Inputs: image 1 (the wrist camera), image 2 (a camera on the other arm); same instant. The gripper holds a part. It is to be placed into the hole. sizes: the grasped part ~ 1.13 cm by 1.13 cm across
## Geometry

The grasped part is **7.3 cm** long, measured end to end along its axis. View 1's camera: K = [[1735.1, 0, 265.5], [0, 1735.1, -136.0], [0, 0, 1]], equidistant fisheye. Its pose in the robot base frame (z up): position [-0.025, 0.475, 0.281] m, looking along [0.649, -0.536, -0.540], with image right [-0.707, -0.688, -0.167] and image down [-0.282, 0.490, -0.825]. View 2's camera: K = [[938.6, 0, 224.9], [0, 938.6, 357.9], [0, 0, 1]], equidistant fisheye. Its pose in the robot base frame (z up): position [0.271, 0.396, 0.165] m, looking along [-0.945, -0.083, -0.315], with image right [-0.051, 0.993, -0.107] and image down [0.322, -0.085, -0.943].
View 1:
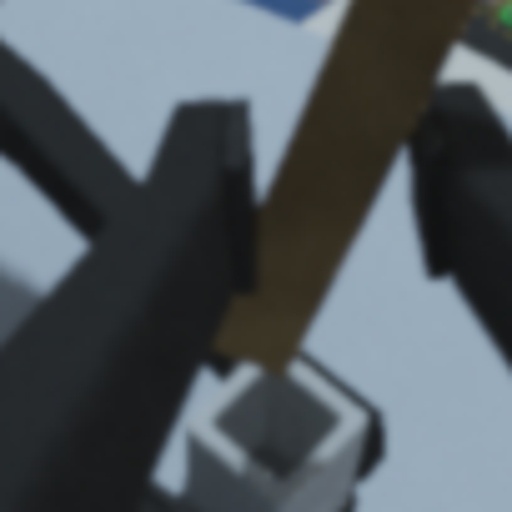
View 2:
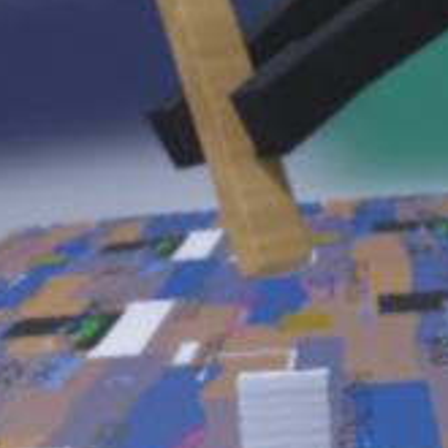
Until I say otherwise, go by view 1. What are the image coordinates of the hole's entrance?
(277, 421)
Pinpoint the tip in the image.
(256, 327)
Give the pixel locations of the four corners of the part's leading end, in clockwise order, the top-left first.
(228, 276), (311, 312), (285, 380), (198, 343)
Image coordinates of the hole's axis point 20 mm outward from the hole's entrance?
(286, 353)
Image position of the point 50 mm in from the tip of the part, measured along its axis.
(383, 58)
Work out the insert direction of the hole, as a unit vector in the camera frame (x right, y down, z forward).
[-0.05, 0.68, 0.73]
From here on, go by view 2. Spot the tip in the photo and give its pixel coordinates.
(277, 267)
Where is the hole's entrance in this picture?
(283, 372)
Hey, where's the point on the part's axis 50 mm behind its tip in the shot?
(205, 41)
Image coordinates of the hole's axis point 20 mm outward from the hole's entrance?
(276, 271)
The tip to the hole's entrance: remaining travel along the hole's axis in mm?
20.3 mm
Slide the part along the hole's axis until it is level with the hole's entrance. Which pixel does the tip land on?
(283, 372)
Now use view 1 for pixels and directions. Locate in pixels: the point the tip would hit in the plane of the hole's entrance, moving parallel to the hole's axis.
(249, 397)
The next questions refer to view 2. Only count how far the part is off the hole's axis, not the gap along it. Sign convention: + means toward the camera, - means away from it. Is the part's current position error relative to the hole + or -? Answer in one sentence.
The error is +.
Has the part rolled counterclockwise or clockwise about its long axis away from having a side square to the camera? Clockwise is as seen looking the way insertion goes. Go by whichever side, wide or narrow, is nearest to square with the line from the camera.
counterclockwise
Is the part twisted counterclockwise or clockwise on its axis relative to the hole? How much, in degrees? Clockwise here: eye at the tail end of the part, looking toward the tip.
counterclockwise, 23°
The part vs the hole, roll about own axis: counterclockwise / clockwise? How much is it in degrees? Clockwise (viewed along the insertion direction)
counterclockwise, 23°
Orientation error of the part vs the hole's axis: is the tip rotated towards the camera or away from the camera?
towards
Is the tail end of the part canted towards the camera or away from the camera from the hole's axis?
away
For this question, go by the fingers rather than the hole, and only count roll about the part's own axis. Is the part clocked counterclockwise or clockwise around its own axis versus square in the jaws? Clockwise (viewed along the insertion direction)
clockwise
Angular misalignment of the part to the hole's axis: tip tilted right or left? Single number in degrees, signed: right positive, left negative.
13
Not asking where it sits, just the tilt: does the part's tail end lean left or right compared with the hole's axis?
left
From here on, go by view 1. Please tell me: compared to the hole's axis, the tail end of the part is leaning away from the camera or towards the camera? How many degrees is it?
away, 8°
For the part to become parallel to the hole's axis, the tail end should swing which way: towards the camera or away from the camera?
towards
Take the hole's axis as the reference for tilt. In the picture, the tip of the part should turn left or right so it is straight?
right
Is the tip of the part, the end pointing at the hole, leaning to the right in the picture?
No
